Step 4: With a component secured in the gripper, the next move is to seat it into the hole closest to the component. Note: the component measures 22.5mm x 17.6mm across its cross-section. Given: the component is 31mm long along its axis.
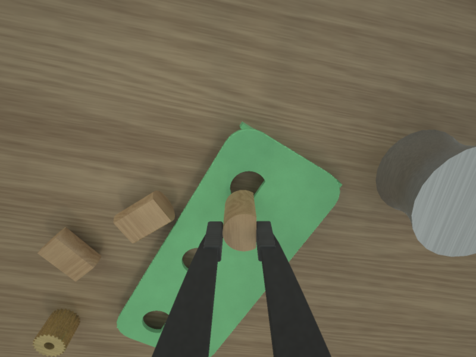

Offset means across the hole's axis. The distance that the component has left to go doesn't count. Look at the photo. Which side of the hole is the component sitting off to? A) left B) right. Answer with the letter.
A
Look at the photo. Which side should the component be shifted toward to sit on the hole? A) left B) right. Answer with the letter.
B
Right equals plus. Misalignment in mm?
-5.2 mm
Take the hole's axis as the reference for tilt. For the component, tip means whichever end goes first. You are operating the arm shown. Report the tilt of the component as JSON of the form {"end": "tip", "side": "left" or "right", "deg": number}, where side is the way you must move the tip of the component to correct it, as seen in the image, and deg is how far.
{"end": "tip", "side": "left", "deg": 2}
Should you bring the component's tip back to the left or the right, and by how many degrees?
The left, 2°
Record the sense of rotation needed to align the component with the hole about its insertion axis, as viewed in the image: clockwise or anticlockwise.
clockwise
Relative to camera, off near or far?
Far
